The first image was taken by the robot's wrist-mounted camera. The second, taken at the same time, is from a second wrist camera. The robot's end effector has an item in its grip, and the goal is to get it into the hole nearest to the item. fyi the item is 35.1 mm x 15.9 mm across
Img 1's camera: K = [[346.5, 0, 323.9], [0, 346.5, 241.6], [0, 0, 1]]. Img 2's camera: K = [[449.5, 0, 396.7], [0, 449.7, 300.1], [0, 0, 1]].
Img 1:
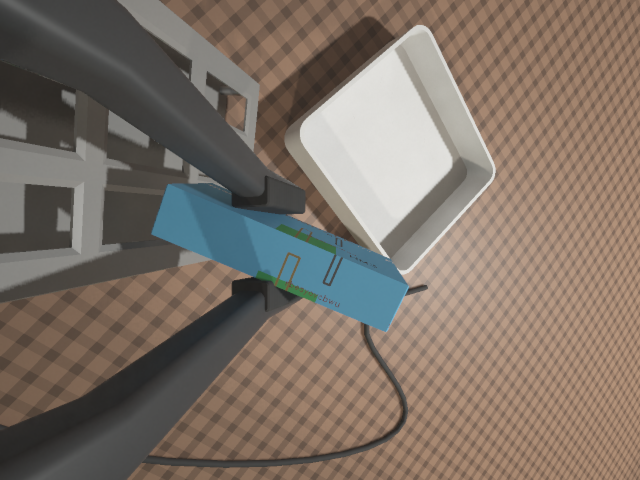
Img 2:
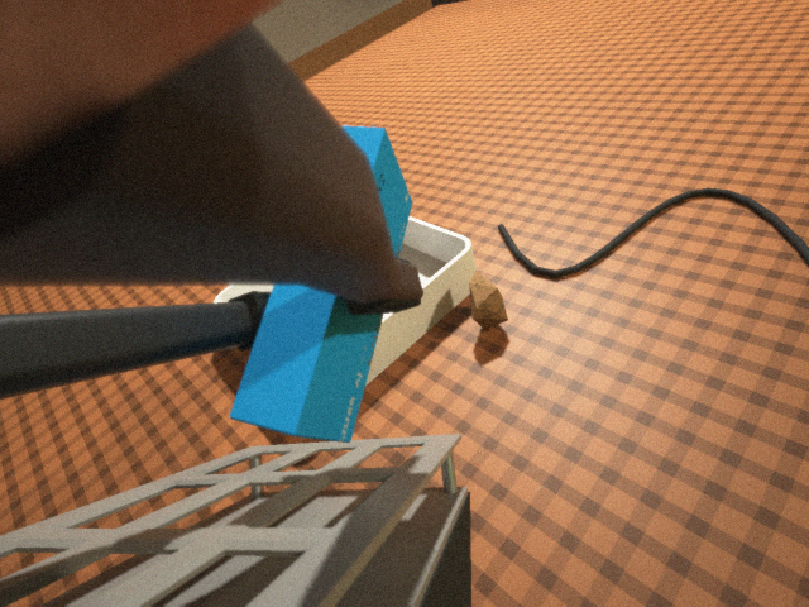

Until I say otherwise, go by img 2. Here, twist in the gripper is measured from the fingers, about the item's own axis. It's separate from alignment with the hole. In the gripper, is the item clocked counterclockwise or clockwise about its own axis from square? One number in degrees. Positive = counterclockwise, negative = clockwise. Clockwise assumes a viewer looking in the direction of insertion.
11
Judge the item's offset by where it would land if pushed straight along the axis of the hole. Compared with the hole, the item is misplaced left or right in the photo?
Left
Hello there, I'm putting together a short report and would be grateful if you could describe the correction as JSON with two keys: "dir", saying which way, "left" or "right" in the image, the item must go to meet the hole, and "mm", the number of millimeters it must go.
{"dir": "right", "mm": 6.6}
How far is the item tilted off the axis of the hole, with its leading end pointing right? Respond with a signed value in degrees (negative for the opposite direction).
-21
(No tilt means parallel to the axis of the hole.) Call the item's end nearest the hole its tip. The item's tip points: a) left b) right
a
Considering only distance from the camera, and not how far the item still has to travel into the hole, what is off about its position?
It is too far from the camera
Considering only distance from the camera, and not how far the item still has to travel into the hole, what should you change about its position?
Move it closer to the camera
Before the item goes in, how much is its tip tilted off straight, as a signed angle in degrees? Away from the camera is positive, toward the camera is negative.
-5°
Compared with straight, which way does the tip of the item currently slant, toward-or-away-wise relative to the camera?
Toward the camera
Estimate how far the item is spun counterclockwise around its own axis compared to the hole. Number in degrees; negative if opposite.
2
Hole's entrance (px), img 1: (149, 218)
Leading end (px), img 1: (184, 204)
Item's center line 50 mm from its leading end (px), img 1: (319, 261)
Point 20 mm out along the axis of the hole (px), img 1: (198, 225)
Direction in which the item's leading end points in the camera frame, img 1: [-0.92, -0.39, -0.03]
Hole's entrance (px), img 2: (330, 495)
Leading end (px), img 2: (296, 432)
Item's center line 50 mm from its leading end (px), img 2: (351, 248)
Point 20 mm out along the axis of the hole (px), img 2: (323, 410)
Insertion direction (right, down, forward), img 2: [0.11, 0.99, -0.13]
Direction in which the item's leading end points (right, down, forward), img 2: [-0.24, 0.93, -0.28]
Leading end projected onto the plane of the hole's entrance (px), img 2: (301, 498)
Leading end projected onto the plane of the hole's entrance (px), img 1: (146, 199)
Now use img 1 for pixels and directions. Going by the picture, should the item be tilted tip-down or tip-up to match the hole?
tip-down
